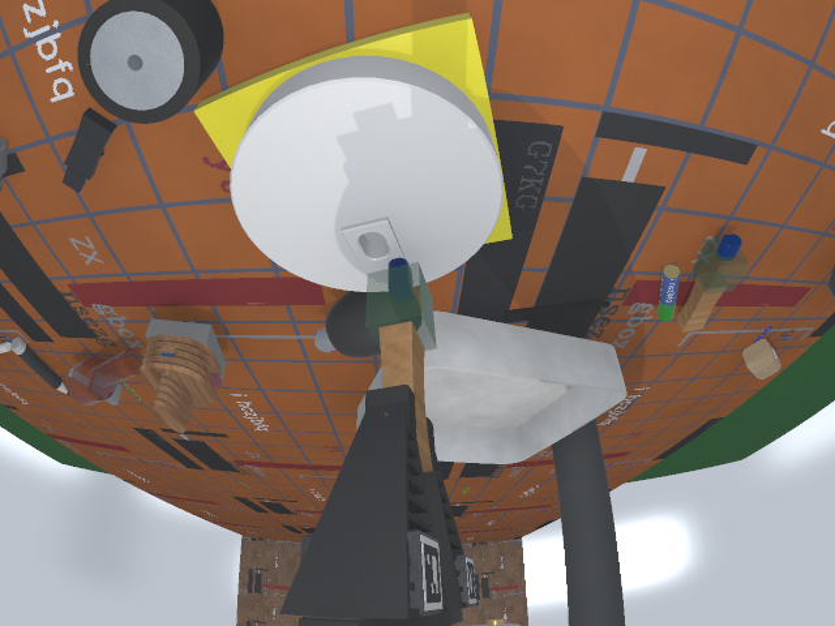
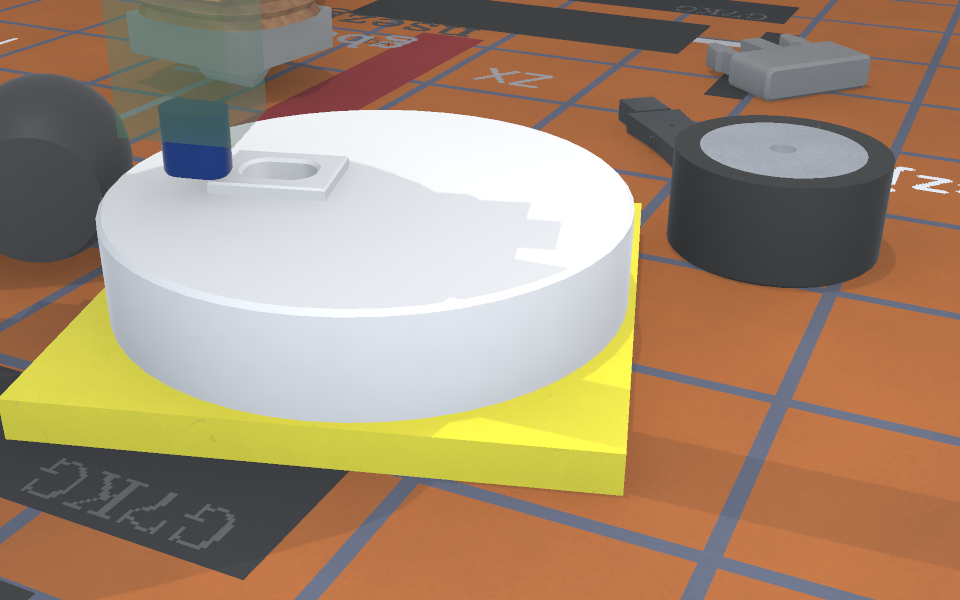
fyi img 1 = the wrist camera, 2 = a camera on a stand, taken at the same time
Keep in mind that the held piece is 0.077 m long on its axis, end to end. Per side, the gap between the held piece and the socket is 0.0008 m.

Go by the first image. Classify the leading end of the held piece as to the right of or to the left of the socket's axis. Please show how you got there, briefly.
Tip at (400, 268), socket at (373, 246)
Gap along the axis ≈ 1.0 mm
Pushed straight in, it lands at (400, 266)
Its miss has a component of 26.9 px to the right
Scale that way ≈ 2.65 px/mm
Offset = 26.9 / 2.65 = 10.2 mm
Final answer: right

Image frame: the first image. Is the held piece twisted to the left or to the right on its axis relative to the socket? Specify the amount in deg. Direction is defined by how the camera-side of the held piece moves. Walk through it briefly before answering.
Across its tip, its midline runs from (391, 270) to (409, 266)
Matched to the socket, that would run from (391, 270) to (409, 266)
So it's rolled about 0°
Final answer: 0°

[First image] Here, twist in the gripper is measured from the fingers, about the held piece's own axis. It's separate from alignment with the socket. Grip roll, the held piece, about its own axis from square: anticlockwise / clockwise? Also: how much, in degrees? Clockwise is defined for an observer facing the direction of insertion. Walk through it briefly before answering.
Across its tip, its midline runs from (391, 270) to (409, 266)
Square in the fingers, that would run from (391, 270) to (409, 266)
So it's rolled about 0°
Final answer: 0°

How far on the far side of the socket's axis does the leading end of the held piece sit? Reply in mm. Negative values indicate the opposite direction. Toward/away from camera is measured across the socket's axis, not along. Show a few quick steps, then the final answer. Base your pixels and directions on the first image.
The first image: tip at (400, 268), socket at (373, 246)
The second image: tip at (198, 170), socket at (279, 168)
Let g be the gap along the axis, d the offset away from the first image's camera, and s the offset to the right in the first image
s ≈ 10.1 mm
In the first image it looks 7.7 mm out along the axis: 0.71 g + 0.7 d - 0.03 s = 7.7
In the second image it looks -14.4 mm across the axis (right is positive): -0.8 d - 0.61 s = -14.4
Solving: g = 1.1 mm, d = 10.3 mm
Final answer: 10.3

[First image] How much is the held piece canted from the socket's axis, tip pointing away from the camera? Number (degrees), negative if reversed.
2

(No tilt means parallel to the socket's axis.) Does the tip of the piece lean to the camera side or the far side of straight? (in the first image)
It leans to the far side, by 2°.
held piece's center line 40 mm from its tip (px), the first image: (403, 356)
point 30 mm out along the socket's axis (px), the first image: (370, 312)
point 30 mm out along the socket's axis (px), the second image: (268, 4)
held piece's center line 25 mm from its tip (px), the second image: (186, 34)
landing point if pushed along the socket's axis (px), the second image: (199, 176)

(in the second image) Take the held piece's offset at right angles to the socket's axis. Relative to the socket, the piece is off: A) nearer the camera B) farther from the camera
A
